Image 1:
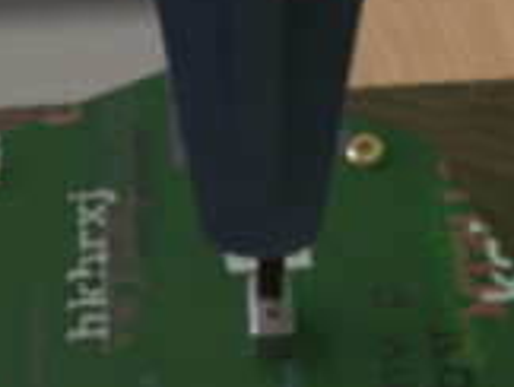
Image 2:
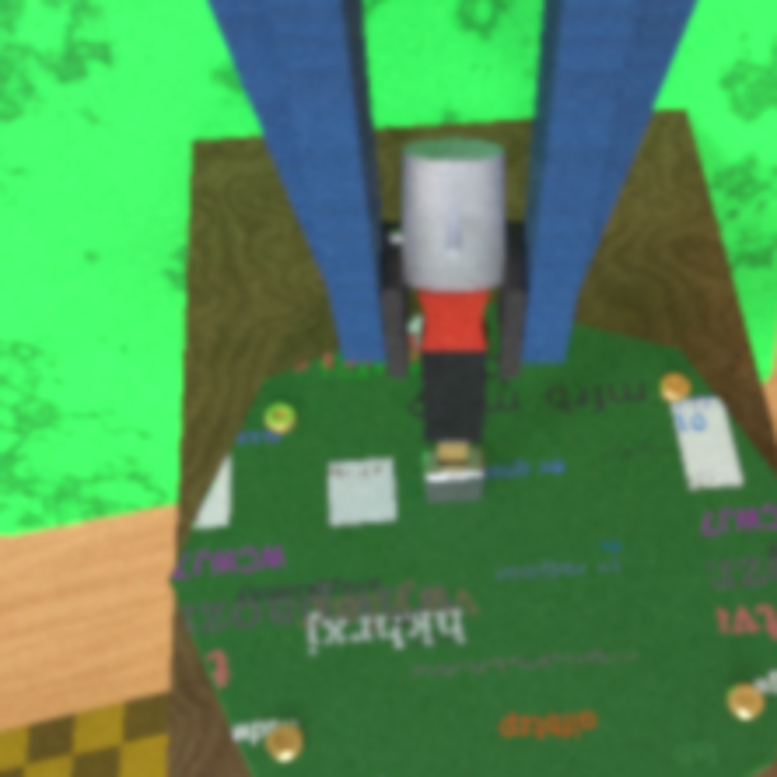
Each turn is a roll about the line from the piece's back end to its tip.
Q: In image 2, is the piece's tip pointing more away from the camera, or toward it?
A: Away
